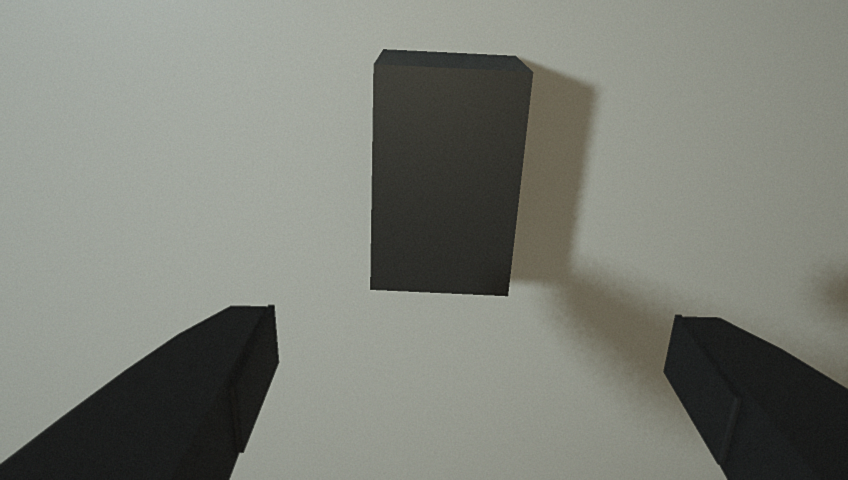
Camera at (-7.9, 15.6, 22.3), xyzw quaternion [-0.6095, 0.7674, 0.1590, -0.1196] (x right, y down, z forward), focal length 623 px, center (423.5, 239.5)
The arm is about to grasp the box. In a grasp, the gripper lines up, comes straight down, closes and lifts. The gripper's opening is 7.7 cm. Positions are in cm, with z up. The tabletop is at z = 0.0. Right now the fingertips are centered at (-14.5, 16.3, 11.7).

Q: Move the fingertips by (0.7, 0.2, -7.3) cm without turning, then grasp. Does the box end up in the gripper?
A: No

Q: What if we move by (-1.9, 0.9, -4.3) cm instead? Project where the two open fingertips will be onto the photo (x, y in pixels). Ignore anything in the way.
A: (304, 314) and (585, 321)

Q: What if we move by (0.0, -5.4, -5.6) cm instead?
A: (513, 186) and (797, 193)

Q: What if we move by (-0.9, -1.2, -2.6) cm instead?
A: (362, 298) and (684, 306)

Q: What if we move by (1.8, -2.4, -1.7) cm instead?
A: (378, 195) and (749, 205)
